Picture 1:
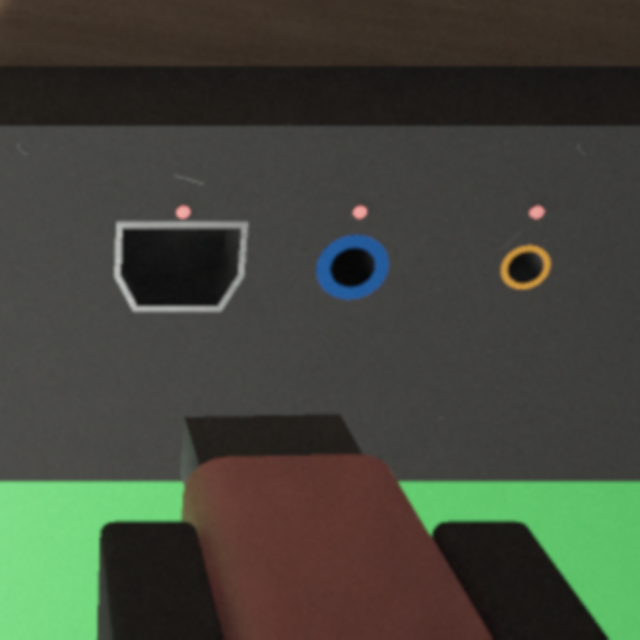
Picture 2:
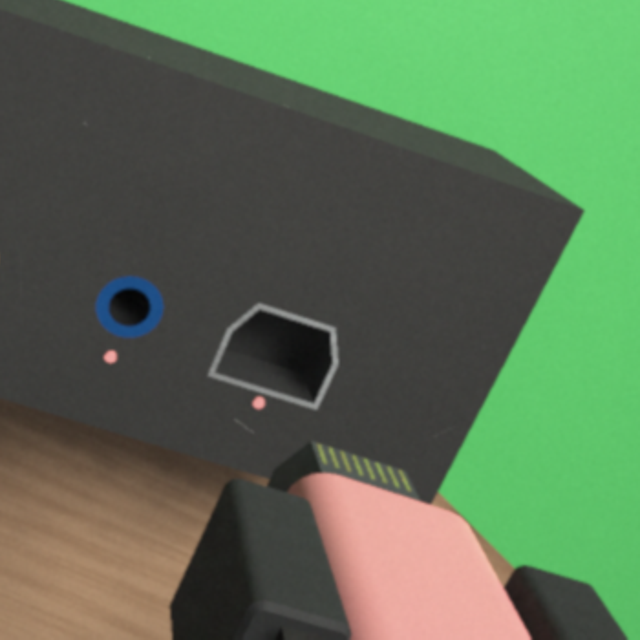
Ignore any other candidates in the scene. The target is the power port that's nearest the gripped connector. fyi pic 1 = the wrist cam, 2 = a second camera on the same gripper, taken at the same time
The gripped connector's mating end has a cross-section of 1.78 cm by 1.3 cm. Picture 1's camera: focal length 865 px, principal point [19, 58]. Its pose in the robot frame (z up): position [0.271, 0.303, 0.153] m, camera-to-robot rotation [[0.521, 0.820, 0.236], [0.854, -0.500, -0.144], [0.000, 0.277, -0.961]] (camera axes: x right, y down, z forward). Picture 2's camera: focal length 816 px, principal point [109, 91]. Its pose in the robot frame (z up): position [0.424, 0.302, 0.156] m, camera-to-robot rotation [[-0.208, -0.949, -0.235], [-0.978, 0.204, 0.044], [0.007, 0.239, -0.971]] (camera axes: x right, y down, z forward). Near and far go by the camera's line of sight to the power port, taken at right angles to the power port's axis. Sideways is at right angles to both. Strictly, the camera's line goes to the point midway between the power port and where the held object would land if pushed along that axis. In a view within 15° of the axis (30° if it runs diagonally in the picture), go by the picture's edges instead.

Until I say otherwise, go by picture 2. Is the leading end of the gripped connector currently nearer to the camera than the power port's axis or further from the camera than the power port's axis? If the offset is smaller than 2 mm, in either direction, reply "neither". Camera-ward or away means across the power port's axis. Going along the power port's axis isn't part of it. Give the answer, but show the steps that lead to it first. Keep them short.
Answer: Picture 2: tip at [337, 497], power port at [279, 354]
Picture 1: tip at [257, 461], power port at [179, 267]
Let g be the gap along the axis, d the offset away from picture 2's camera, and s the offset to the right in picture 2
s ≈ 0.4 mm
In picture 2 it looks 17.9 mm out along the axis: 0.55 g + 0.83 d = 17.9
In picture 1 it looks 23.2 mm out along the axis: 0.52 g - 0.8 d + 0.3 s = 23.2
Solving: g = 38.4 mm, d = -3.9 mm
Answer: nearer
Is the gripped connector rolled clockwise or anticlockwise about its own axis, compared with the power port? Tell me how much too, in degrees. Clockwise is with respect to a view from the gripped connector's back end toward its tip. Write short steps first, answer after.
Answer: Across its tip, its midline runs from [269, 476] to [403, 519]
Matched to the power port, that would run from [269, 476] to [403, 519]
So it's rolled about 0°
Answer: 0°
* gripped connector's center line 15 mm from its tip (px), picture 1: [301, 571]
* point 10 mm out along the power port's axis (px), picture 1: [191, 302]
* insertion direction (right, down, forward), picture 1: [0.00, -0.28, 0.96]
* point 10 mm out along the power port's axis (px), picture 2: [292, 389]
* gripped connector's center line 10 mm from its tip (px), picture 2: [359, 561]
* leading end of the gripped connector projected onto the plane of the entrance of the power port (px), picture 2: [274, 334]
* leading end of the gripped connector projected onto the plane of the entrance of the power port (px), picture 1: [193, 285]
